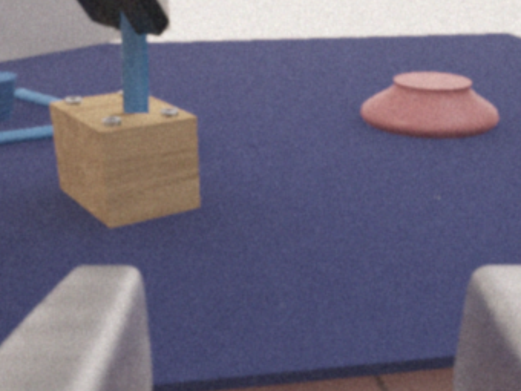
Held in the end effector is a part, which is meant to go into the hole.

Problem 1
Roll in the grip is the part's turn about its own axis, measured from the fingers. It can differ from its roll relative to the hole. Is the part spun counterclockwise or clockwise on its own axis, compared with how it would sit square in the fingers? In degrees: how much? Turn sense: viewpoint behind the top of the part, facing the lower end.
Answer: 29.5° clockwise
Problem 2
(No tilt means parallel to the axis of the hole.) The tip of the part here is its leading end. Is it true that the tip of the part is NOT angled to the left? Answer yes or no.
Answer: no
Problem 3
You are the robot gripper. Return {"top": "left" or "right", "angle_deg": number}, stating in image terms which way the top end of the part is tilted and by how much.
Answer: {"top": "right", "angle_deg": 3.1}
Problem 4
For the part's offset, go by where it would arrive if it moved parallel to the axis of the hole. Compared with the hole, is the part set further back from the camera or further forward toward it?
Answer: Further forward
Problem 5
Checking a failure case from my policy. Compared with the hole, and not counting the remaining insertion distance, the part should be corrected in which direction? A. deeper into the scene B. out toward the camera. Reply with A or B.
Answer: A
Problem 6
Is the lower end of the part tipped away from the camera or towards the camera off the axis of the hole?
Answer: towards
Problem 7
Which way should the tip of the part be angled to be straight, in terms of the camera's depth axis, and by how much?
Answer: Away from the camera, 11.7°
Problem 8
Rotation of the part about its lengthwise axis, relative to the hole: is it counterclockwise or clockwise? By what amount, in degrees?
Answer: 4.7° clockwise
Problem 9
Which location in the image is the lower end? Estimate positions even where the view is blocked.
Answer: (136, 113)
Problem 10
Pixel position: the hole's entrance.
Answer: (123, 113)
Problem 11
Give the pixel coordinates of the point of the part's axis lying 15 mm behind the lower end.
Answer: (134, 54)
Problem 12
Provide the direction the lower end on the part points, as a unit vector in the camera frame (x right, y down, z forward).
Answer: [-0.02, 0.96, 0.27]
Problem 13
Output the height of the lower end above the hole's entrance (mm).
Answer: 3
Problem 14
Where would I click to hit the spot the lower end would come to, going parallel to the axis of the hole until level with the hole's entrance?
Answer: (137, 123)
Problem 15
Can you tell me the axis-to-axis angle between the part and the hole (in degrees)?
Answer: 12.1
